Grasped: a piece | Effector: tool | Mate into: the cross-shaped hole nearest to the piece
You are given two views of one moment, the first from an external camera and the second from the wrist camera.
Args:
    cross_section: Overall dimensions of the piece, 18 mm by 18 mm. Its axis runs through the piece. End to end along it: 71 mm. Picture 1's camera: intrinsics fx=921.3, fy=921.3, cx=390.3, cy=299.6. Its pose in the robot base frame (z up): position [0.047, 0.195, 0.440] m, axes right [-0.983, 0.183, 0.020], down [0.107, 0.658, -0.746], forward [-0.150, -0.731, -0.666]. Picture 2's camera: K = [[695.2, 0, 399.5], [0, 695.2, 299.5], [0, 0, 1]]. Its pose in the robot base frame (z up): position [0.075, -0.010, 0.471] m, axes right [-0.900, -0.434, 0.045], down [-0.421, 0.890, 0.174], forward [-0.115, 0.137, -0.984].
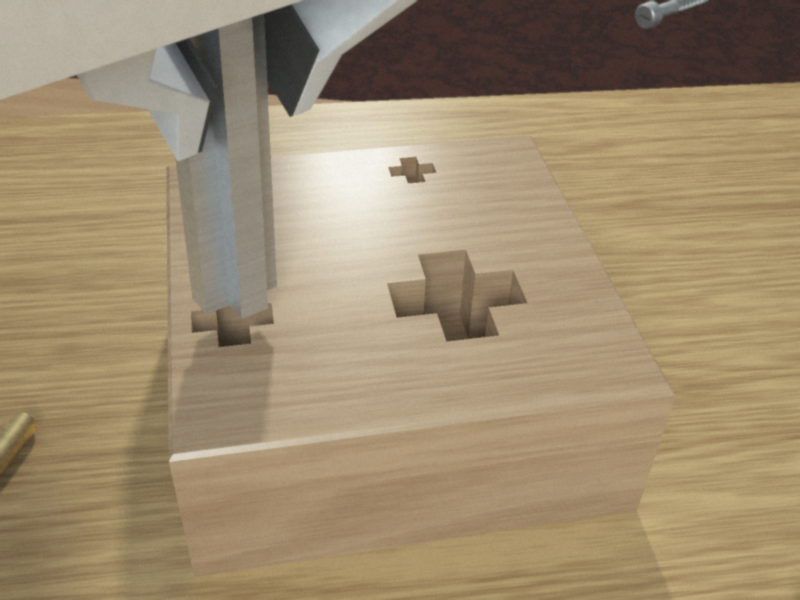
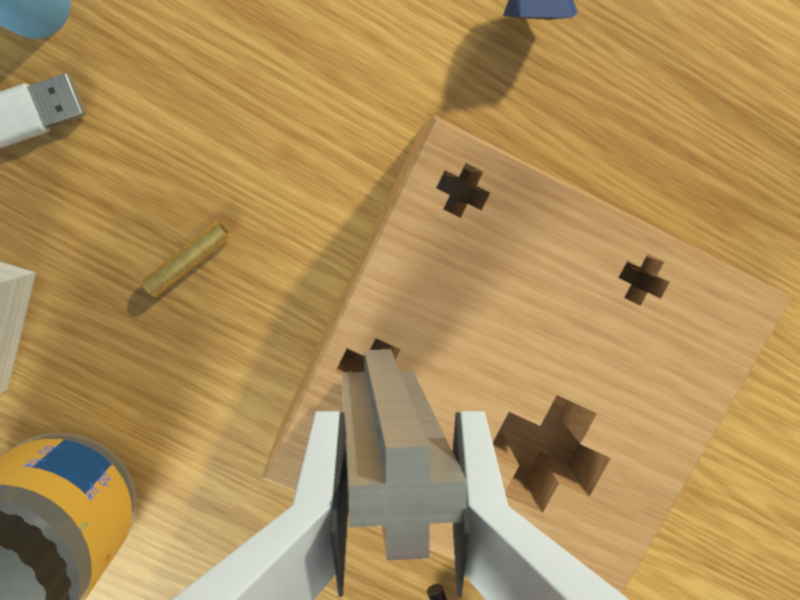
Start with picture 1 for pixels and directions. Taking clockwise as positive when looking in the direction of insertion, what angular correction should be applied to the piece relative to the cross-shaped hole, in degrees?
26°
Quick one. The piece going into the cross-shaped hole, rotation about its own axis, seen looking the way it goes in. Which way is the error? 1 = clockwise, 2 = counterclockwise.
2
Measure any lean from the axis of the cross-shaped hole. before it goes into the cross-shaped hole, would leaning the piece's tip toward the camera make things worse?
yes
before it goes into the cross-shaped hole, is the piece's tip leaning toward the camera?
yes
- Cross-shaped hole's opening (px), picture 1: (232, 317)
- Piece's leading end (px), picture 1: (235, 292)
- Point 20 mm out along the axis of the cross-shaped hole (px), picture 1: (223, 249)
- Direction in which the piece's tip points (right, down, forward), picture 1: [-0.04, 0.78, 0.62]
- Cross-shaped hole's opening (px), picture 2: (372, 374)
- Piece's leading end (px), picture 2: (377, 384)
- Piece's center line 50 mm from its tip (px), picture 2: (395, 454)
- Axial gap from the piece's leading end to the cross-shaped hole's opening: 7.4 mm
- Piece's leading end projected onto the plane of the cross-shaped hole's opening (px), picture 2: (377, 376)
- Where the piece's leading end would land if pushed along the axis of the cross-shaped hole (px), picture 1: (238, 316)
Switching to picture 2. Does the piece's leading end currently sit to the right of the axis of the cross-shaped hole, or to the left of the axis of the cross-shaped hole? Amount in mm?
Right, 1.2 mm
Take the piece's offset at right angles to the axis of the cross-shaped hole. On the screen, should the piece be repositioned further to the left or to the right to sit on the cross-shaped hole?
It should be repositioned further to the left.
